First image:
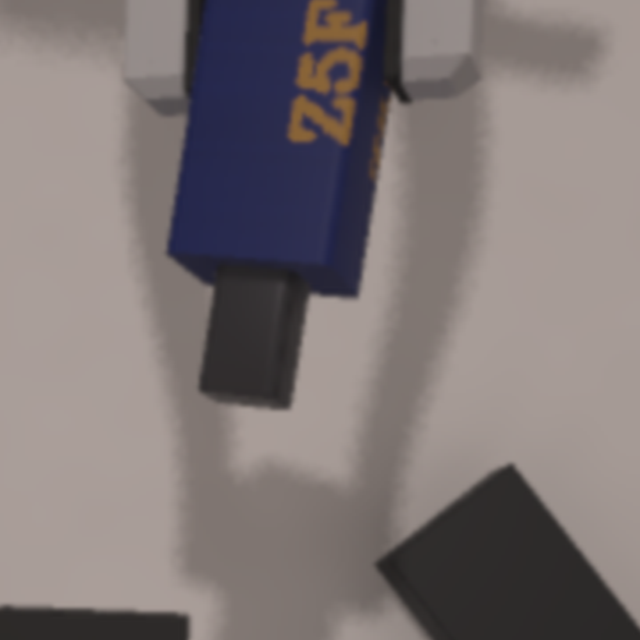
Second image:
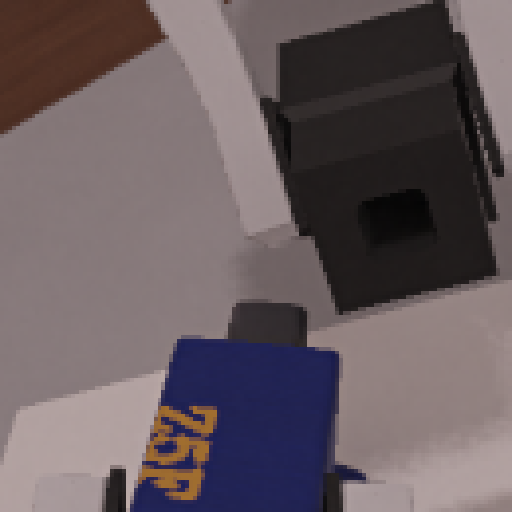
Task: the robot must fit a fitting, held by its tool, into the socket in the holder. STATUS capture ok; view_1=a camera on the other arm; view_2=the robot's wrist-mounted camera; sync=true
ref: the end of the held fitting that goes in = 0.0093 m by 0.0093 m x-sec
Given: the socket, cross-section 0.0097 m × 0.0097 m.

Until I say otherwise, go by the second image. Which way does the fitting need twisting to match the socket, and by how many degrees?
Counterclockwise, 18.3°
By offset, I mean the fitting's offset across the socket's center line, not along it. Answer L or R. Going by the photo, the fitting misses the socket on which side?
L
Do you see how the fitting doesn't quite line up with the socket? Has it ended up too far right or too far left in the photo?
It's ended up too far left.
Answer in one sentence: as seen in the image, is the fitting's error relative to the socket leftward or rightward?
Its error is leftward.
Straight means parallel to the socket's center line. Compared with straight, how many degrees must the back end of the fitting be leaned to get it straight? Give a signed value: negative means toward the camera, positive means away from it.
-1.5°
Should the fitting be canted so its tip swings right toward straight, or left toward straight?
Left
